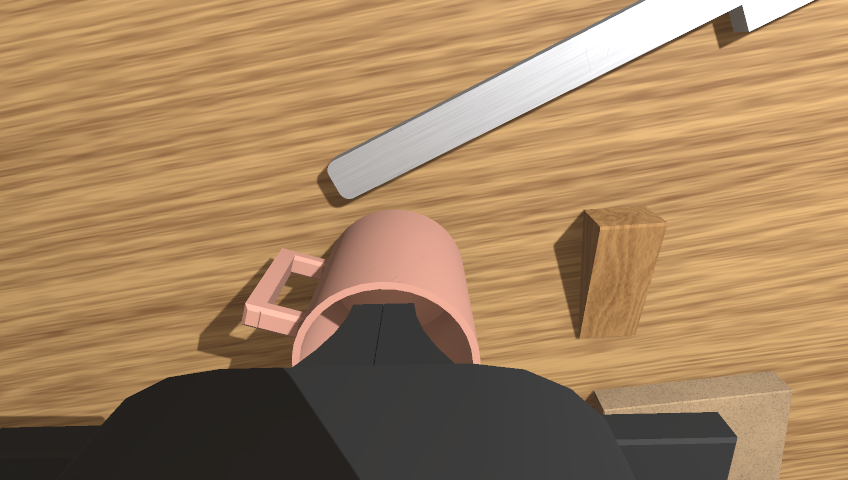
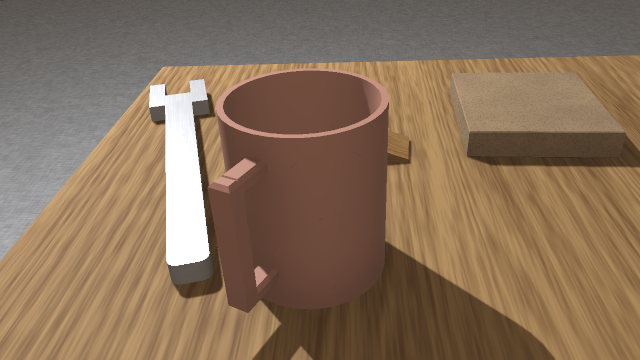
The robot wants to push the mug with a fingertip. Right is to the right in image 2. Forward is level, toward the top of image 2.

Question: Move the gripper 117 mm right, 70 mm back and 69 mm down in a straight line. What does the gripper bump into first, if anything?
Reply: Nothing
